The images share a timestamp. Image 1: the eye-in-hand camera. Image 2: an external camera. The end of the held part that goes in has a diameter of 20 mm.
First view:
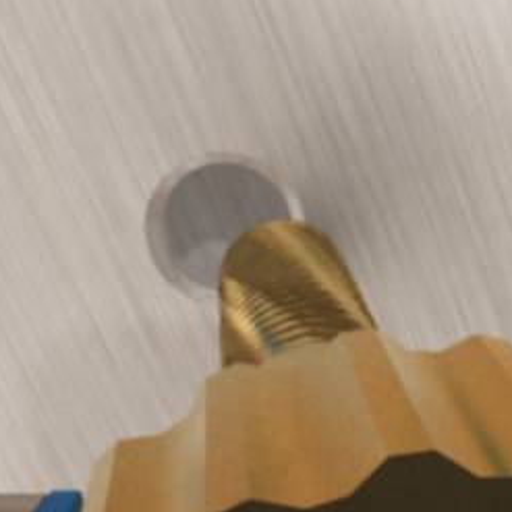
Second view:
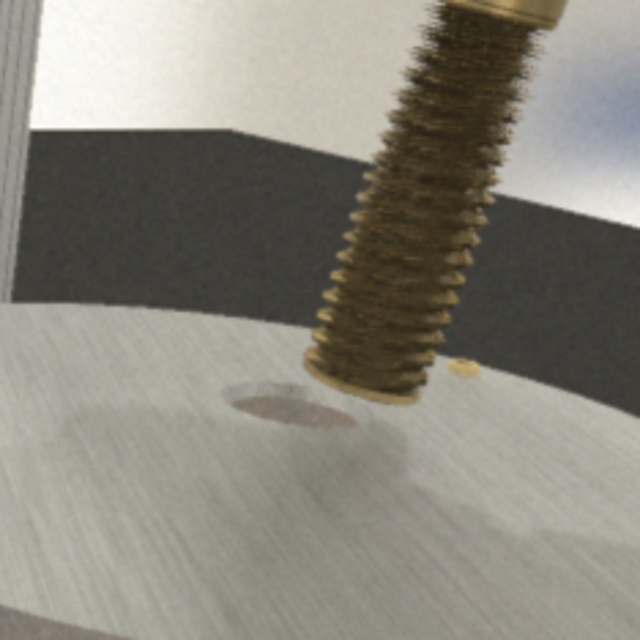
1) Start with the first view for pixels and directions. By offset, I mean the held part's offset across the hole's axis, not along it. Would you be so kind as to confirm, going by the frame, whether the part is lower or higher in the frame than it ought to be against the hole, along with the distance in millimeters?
Lower, 6.4 mm
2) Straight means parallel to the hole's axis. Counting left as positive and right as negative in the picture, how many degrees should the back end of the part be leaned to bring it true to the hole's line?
8°
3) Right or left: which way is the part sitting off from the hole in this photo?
right
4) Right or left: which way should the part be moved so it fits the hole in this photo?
left
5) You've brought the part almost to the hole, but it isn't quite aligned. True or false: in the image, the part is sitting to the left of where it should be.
False
